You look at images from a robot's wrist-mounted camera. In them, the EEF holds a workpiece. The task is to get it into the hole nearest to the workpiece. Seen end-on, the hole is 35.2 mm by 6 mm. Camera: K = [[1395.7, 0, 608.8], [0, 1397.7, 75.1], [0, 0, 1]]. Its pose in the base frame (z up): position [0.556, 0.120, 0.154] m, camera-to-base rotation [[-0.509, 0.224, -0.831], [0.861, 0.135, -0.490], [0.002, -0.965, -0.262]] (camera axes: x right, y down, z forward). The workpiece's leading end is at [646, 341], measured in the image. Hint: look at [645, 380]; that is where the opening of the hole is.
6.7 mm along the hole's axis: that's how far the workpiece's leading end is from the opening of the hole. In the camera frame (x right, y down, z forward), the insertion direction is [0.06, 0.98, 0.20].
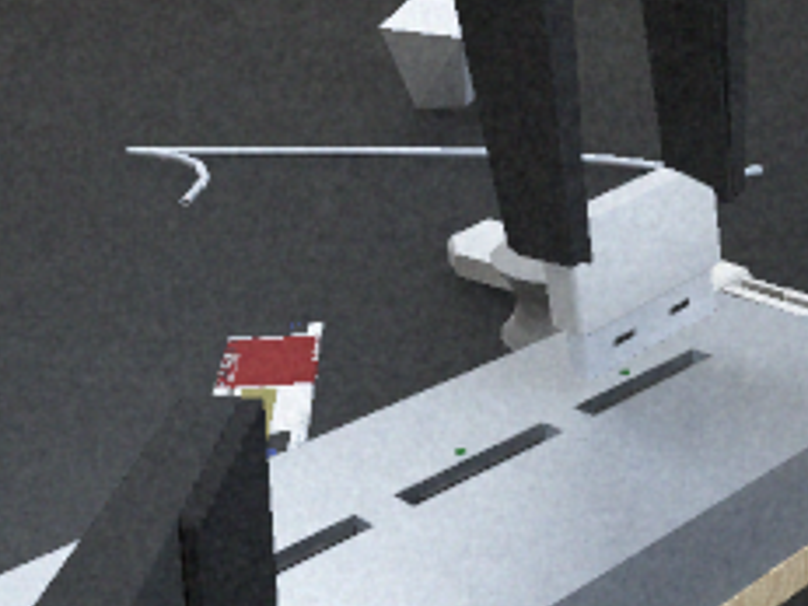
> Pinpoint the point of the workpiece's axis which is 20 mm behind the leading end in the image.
[634, 252]

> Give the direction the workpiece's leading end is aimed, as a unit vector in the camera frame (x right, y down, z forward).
[0.12, 0.94, 0.32]

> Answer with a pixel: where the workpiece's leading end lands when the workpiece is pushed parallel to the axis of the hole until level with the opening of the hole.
[647, 371]

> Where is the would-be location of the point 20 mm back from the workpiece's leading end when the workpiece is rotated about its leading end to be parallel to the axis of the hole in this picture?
[640, 246]

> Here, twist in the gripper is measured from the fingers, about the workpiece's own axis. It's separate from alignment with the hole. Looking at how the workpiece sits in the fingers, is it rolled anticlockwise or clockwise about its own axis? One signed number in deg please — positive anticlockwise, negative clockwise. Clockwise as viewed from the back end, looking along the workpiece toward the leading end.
-5.0

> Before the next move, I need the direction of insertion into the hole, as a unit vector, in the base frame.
[0.02, 0.08, -1.00]

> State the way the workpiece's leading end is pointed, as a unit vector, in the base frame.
[-0.12, 0.07, -0.99]

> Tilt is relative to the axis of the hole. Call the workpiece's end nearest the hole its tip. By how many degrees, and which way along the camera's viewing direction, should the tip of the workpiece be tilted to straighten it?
7.2° toward the camera

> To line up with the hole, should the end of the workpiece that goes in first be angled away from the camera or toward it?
toward

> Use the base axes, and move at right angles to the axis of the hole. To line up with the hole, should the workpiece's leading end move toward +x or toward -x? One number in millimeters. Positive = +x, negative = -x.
+4

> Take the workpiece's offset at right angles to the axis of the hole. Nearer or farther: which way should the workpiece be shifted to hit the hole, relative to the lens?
Nearer
